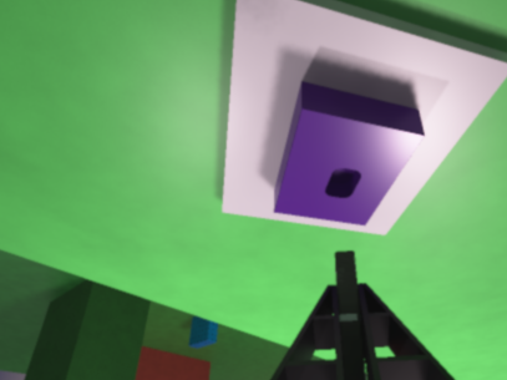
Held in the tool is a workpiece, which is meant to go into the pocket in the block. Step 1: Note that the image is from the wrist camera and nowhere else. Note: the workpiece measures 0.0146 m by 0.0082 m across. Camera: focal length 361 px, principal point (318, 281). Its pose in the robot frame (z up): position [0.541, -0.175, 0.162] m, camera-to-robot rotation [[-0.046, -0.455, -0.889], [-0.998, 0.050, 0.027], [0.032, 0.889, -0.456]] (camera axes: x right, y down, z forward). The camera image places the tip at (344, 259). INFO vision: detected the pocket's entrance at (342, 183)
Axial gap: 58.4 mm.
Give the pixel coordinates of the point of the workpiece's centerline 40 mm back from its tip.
(351, 352)

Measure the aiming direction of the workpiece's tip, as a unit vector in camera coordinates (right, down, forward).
[-0.03, -0.89, 0.45]

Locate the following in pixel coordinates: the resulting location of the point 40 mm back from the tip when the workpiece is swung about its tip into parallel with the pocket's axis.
(351, 352)

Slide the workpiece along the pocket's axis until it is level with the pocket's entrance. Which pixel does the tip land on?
(336, 157)

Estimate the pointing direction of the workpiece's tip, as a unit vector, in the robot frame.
[0.00, 0.00, -1.00]

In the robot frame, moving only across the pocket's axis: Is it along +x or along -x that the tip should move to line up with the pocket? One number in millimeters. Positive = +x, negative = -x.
-19

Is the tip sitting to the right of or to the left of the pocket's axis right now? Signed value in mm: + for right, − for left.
-2

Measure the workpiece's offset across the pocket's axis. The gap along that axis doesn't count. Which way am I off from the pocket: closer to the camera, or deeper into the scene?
Closer to the camera.

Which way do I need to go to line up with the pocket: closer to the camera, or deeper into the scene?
Deeper into the scene.

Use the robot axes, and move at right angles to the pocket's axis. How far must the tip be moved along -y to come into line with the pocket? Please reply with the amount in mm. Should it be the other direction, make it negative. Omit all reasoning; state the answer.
3

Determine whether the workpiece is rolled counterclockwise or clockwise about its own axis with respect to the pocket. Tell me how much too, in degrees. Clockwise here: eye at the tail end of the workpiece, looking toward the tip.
Counterclockwise, 19°

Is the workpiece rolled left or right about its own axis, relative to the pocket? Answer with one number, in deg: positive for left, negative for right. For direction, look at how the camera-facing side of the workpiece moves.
19

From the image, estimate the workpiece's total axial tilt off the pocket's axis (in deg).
0°
